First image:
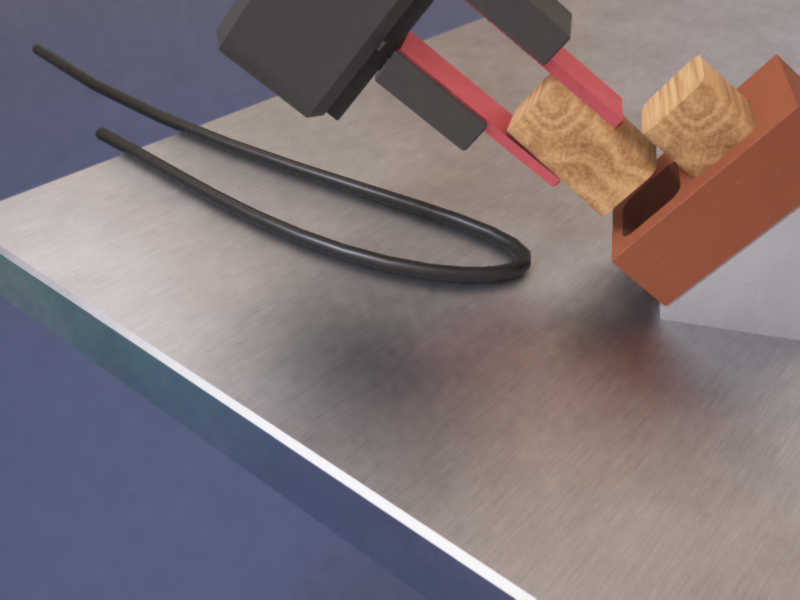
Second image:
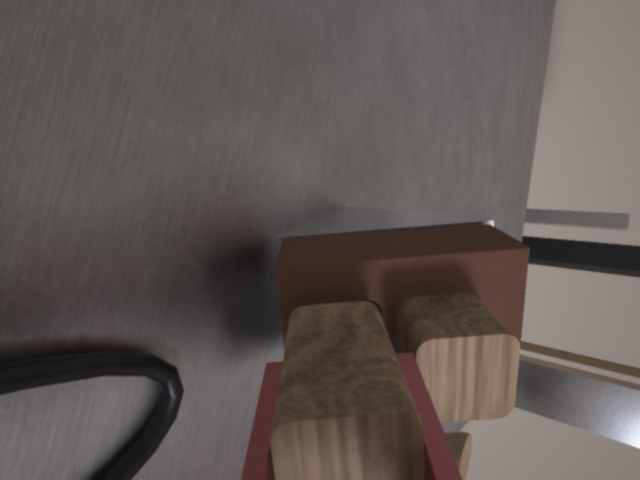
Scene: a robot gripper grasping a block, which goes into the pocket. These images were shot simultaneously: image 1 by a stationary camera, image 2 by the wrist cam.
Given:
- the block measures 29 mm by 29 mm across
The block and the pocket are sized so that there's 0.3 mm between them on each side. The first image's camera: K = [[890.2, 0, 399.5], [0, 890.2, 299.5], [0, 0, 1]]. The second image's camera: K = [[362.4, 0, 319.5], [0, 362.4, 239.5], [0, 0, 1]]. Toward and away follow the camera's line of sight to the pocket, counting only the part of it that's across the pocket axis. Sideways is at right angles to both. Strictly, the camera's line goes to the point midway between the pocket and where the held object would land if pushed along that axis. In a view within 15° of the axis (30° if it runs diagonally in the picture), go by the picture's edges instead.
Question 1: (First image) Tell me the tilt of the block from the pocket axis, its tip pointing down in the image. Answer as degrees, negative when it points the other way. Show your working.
Tip at (628, 180)
50 mm back along its center line: (536, 96)
If it were straight, that would be at (534, 99)
The difference has a component of 3.8 px up in the image
At about 2.69 px/mm, that's 3.8 / 2.69 = 1.4 mm
Its tail end leans asin(1.4 / 50) = 2° that way, so its tip points down in the image
So: +2
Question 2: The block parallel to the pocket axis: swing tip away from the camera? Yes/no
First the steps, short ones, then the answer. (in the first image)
If it were straight, the block would be seen about 71° from end-on
It's seen about 74° from end-on
Its tail end leans 74 - 71 = 3° away from the camera, so its tip points towards the camera
So: Yes
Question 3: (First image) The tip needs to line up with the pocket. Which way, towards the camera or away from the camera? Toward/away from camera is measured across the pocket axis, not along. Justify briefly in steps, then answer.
The first image: tip at (628, 180), pocket at (650, 198)
The second image: tip at (336, 344), pocket at (341, 339)
Let g be the gap along the axis, d the offset away from the first image's camera, and s the offset downward in the first image
s ≈ 0.3 mm
In the first image it looks 11.0 mm out along the axis: 0.94 g + 0.35 d = 11.0
In the second image it looks 1.3 mm out along the axis: 0.54 g - 0.8 d + 0.25 s = 1.3
Solving: g = 9.8 mm, d = 5.1 mm
So: Towards
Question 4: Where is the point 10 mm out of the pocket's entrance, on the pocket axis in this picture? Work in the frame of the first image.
(631, 182)
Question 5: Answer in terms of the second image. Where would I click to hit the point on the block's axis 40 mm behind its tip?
(346, 439)
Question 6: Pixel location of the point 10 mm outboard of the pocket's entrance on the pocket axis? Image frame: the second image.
(343, 356)
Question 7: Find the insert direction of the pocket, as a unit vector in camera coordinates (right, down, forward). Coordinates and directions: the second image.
[0.00, -0.30, 0.96]
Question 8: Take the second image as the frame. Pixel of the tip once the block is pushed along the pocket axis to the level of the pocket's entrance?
(335, 328)
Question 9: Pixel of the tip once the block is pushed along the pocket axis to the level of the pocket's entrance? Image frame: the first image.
(646, 196)
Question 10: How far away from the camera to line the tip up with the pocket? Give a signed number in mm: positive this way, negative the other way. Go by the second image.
+4.7
